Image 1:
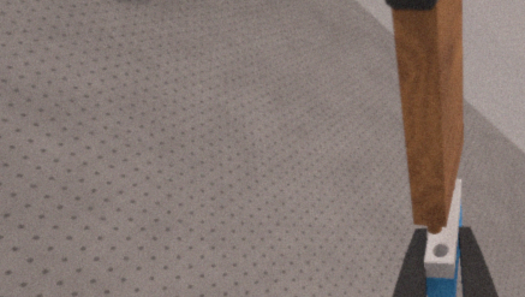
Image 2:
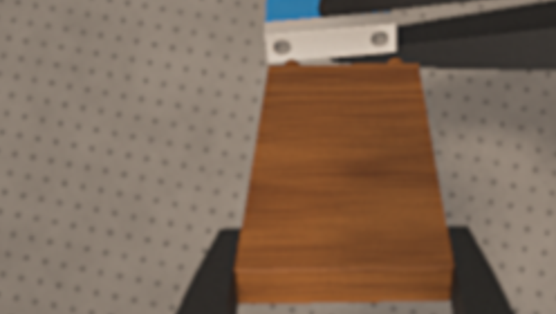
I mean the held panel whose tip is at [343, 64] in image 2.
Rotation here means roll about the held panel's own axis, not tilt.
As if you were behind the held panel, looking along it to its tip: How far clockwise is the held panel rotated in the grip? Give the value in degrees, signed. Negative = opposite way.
0
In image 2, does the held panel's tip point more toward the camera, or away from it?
Away
